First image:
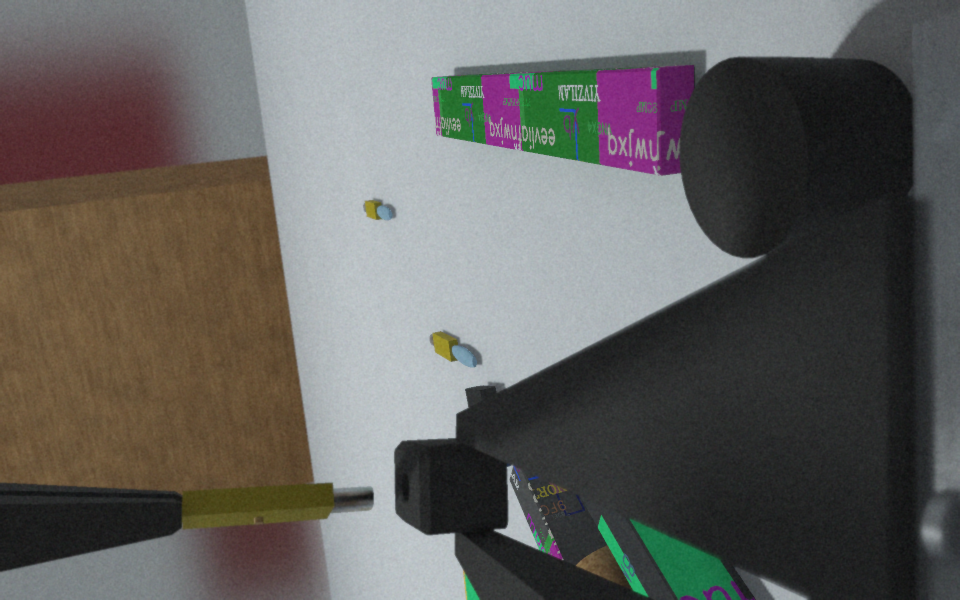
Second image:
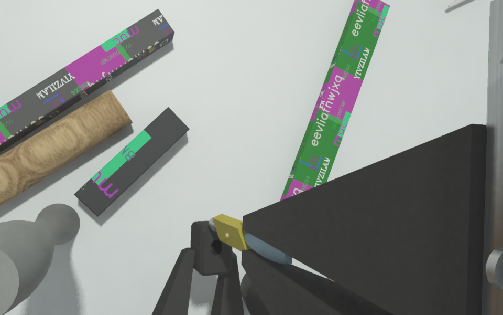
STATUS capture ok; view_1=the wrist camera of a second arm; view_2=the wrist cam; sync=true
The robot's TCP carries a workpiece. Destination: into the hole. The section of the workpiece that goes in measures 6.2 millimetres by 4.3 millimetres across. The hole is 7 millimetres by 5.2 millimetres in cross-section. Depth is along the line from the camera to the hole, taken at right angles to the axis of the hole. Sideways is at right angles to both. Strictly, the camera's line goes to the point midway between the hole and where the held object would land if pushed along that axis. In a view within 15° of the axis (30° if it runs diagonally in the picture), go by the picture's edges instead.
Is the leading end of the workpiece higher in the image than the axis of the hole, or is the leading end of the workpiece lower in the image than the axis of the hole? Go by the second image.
Higher
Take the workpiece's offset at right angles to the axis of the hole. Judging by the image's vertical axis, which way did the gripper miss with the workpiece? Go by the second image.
Up
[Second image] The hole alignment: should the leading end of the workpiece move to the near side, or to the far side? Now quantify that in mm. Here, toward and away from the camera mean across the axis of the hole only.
Far side, 8.2 mm
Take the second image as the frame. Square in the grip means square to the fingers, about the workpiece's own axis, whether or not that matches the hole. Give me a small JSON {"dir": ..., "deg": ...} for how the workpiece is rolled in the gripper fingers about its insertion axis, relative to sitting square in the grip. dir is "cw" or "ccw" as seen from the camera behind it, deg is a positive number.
{"dir": "ccw", "deg": 21}
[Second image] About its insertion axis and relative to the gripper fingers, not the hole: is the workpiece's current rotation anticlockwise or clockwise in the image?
anticlockwise
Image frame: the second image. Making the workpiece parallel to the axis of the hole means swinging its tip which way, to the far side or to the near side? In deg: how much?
0°
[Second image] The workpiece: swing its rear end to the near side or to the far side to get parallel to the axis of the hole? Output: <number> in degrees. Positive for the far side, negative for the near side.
0
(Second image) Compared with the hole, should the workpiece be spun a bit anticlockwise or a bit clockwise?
clockwise
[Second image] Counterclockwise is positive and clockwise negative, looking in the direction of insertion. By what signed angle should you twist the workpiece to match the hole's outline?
-21°
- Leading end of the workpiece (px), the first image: (371, 498)
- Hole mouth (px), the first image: (404, 487)
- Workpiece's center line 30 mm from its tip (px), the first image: (212, 508)
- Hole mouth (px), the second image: (216, 247)
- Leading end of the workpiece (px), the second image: (214, 223)
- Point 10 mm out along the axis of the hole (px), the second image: (224, 252)
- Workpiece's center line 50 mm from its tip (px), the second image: (266, 247)
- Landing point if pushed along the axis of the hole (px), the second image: (211, 222)
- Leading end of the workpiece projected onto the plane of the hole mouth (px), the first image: (391, 496)
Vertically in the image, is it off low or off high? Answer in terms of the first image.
Low
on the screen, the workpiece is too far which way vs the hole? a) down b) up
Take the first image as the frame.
a
